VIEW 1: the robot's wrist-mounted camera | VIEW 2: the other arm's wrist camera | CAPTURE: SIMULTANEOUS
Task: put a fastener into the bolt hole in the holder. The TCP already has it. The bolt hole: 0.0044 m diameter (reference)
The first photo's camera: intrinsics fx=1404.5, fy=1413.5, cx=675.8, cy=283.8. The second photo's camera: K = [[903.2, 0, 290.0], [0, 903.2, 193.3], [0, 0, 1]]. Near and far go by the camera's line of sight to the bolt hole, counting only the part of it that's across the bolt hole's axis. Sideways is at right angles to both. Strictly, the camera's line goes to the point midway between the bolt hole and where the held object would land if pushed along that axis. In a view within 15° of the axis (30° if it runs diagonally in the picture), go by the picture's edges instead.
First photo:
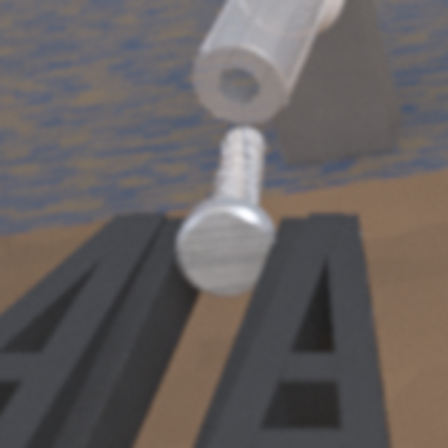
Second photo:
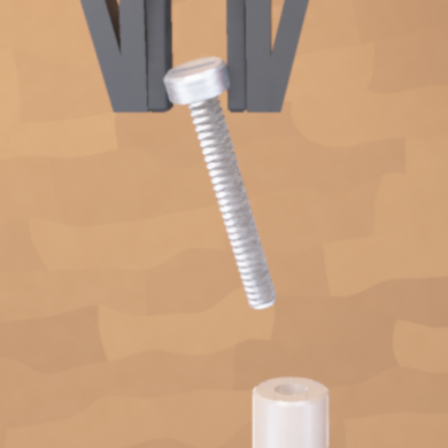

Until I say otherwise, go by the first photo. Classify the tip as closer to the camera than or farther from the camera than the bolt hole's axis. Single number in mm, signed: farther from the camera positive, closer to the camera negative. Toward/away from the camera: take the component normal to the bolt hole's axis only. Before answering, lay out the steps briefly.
The first photo: tip at [244, 145], bolt hole at [238, 86]
The second photo: tip at [263, 301], bolt hole at [290, 389]
Let g be the gap along the axis, d the offset away from the first photo's camera, and s the offset to the right in the first photo
s ≈ 3.0 mm
In the first photo it looks 5.1 mm out along the axis: 0.56 g + 0.83 d - 0.01 s = 5.1
In the second photo it looks 11.3 mm out along the axis: 0.94 g + 0.3 d + 0.18 s = 11.3
Solving: g = 12.1 mm, d = -2.0 mm
Final answer: -2.0

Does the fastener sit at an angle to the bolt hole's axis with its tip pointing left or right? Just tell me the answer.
Left

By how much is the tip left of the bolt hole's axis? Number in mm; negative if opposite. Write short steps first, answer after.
Tip at [244, 145], bolt hole at [238, 86]
Gap along the axis ≈ 12.1 mm
Pushed straight in, it lands at [272, 85]
Its miss has a component of 29.8 px right
Scale that way ≈ 9.85 px/mm
Offset = 29.8 / 9.85 = 3.0 mm
Final answer: -3.0

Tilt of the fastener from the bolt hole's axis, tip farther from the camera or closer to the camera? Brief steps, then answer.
If it were straight, the fastener would be seen about 36° from end-on
It's seen about 15° from end-on
Its back end leans 36 - 15 = 21° closer to the camera, so its tip points farther from the camera
Final answer: Farther

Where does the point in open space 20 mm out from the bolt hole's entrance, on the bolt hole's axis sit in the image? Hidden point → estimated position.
[187, 190]

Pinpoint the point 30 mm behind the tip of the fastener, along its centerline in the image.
[228, 242]

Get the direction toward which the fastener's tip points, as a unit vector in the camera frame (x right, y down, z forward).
[-0.24, -0.35, 0.91]

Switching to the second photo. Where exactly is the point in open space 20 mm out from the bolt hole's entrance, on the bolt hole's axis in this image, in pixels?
[290, 242]

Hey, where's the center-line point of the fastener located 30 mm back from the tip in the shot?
[200, 91]

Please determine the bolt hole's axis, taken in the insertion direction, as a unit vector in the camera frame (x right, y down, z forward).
[0.00, 0.99, 0.14]

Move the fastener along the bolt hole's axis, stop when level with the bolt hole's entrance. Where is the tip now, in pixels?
[263, 389]

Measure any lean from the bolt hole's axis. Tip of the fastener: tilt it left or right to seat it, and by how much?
Left by 14°

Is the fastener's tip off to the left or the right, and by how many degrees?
The right, 14°
